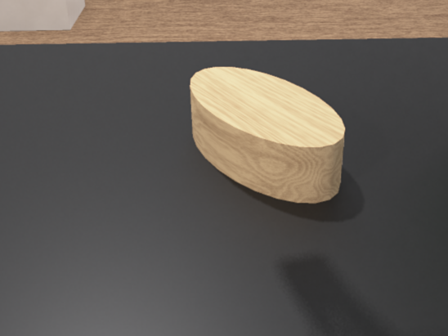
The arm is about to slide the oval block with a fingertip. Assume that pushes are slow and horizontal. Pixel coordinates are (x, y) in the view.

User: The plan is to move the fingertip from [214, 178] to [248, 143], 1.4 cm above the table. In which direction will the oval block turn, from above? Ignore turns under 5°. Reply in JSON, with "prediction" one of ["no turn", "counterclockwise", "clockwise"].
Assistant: {"prediction": "no turn"}
